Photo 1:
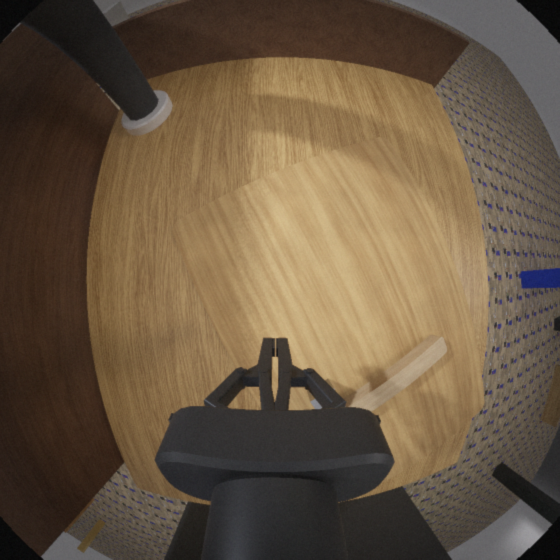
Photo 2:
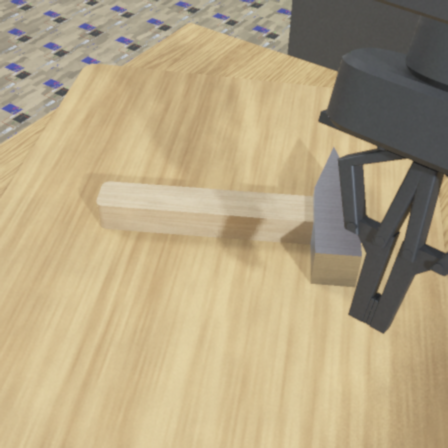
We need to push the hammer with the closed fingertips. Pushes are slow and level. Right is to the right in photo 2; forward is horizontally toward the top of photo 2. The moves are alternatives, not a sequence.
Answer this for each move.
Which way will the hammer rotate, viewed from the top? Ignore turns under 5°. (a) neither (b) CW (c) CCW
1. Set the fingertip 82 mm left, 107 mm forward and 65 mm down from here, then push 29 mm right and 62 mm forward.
b
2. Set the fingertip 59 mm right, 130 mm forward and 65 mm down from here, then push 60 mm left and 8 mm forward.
a
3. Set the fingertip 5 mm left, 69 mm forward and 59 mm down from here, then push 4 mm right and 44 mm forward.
a
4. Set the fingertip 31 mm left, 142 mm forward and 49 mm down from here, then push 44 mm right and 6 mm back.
a
